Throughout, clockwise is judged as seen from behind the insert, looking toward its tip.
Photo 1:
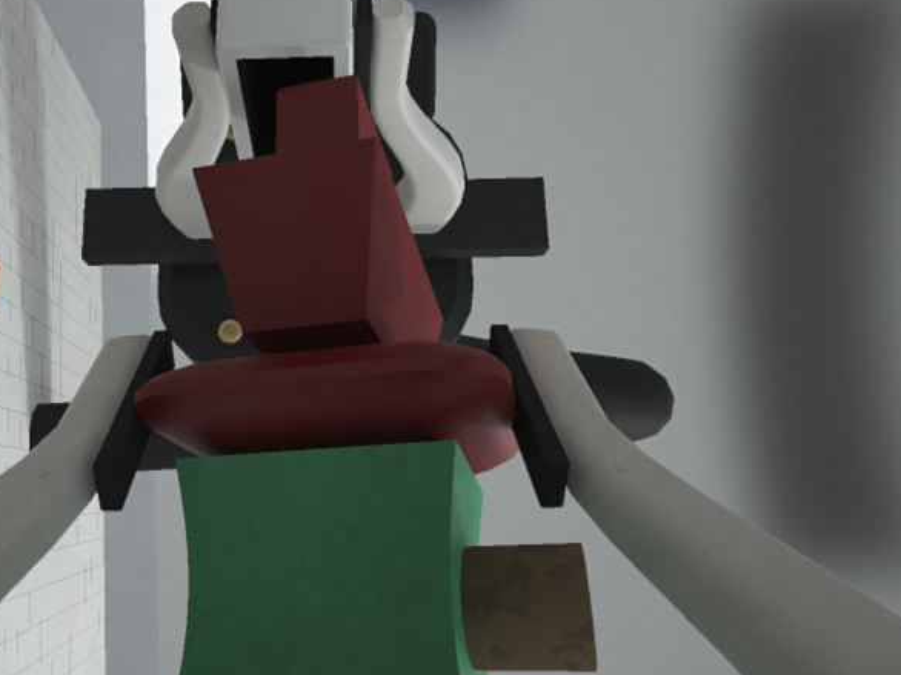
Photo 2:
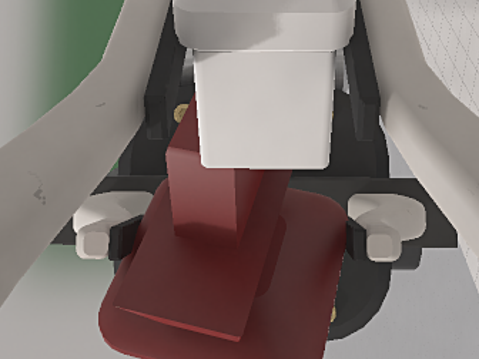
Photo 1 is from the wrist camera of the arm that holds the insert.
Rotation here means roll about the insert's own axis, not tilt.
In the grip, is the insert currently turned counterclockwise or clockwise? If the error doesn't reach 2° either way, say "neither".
counterclockwise
